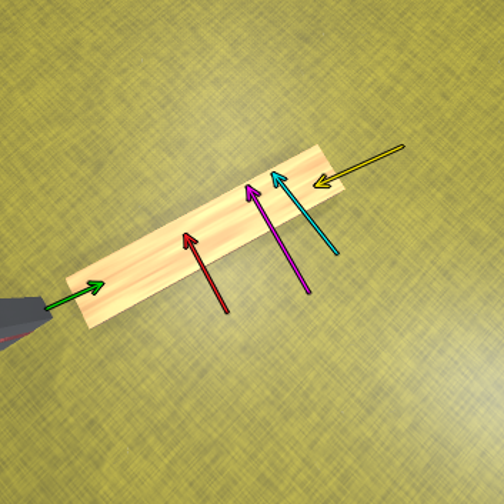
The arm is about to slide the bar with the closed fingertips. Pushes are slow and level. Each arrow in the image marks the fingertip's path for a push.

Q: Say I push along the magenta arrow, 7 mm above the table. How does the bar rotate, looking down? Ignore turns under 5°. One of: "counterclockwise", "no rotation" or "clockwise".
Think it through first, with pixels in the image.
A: The push goes from [309, 292] to [248, 187].
In the image, it goes mostly up.
The center of mass is at [208, 234].
The push's line passes right of the center of mass.
Pushing up, right of the center of mass, turns it counterclockwise.
Answer: counterclockwise
